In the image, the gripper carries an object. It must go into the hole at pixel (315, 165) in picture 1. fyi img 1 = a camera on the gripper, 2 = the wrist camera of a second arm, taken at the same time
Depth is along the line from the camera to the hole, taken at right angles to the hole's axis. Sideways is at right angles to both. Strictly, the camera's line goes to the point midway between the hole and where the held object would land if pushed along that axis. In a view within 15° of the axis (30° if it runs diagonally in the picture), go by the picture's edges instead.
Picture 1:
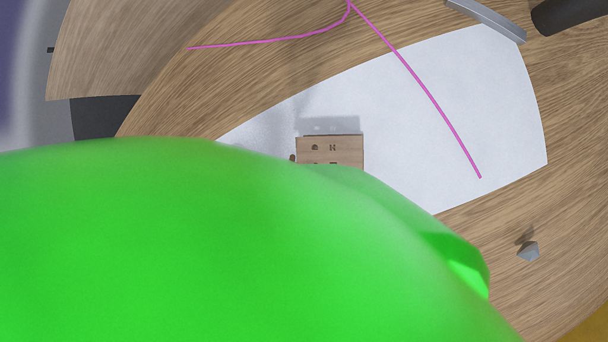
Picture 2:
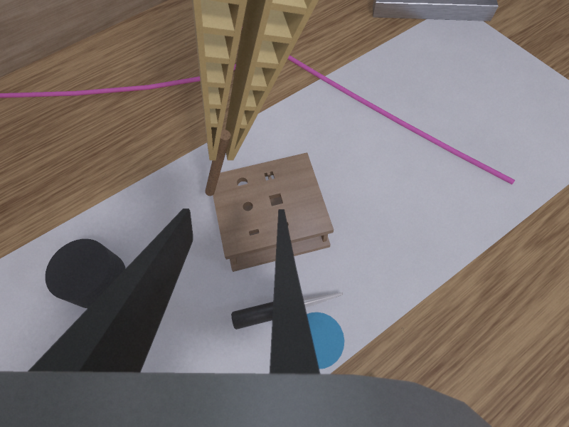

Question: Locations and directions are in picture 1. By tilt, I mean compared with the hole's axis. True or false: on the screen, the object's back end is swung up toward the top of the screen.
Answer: False

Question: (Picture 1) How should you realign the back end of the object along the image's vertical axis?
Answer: Tilt it up

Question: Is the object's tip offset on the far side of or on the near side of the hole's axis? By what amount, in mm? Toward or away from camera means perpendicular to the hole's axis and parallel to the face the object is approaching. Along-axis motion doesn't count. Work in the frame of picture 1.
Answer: 14 mm to the far side

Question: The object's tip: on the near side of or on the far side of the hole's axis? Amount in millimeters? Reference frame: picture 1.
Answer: 14 mm to the far side

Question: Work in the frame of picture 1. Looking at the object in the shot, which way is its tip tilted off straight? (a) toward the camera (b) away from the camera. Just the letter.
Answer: b

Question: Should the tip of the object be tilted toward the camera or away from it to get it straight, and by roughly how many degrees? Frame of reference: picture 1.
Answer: Toward the camera, 12°
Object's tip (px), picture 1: (292, 156)
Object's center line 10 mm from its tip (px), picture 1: (292, 159)
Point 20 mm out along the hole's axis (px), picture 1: (310, 169)
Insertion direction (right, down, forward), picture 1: [0.31, -0.23, 0.92]
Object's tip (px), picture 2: (209, 191)
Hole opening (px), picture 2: (247, 206)
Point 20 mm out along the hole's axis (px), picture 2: (244, 192)
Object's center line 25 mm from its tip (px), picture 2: (214, 174)
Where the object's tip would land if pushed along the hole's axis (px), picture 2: (213, 199)
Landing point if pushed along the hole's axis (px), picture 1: (296, 155)

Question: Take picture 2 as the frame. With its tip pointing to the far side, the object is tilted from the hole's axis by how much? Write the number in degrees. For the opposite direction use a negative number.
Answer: 9

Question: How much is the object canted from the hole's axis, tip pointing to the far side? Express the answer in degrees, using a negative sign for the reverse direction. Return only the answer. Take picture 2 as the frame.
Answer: 9
